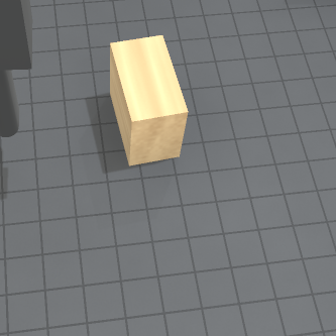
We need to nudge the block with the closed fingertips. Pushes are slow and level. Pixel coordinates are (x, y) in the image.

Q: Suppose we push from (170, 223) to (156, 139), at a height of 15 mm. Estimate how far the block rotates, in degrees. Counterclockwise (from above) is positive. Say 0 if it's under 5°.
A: 0
